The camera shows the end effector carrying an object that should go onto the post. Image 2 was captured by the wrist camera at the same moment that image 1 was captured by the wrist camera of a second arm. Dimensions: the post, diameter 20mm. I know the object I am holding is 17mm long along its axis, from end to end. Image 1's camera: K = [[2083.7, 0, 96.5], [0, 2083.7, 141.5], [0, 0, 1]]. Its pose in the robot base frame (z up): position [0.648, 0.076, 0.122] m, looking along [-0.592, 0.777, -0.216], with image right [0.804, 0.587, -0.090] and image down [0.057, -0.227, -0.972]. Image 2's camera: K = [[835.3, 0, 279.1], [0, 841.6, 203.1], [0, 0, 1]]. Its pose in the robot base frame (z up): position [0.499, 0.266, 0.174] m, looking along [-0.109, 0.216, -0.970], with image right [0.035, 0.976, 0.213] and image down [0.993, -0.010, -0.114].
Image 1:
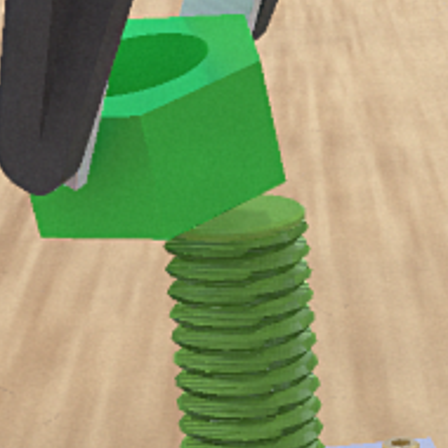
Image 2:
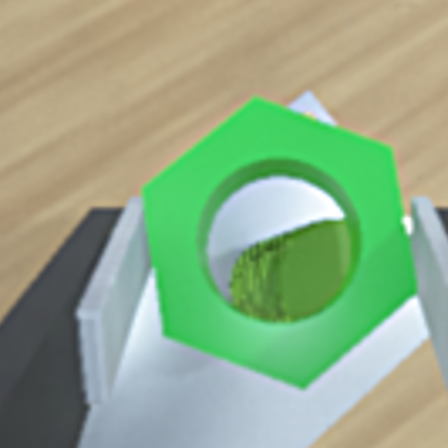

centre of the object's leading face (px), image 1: (158, 183)
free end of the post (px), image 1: (233, 211)
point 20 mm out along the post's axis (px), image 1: (222, 65)
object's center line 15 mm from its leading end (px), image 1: (133, 78)
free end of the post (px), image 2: (338, 280)
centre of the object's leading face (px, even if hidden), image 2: (279, 249)
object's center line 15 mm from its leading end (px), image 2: (279, 241)
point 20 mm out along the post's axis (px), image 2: (381, 276)
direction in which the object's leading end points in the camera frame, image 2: [0.00, 0.12, 0.99]
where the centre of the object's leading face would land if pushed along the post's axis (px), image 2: (270, 251)
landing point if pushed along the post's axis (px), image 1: (162, 228)
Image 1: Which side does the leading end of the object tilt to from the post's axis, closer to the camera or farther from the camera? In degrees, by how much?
farther, 10°
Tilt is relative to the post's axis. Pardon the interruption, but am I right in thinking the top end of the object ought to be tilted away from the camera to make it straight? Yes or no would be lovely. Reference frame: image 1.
Yes
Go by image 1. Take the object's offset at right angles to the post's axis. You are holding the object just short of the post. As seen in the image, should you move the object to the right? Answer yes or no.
Yes
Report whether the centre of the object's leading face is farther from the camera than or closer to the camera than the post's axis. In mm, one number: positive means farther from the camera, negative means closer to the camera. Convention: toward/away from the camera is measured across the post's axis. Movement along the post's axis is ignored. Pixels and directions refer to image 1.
-6.0
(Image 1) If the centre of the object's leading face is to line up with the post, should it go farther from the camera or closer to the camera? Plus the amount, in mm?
farther, 6.0 mm
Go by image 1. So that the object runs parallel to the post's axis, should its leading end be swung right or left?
left
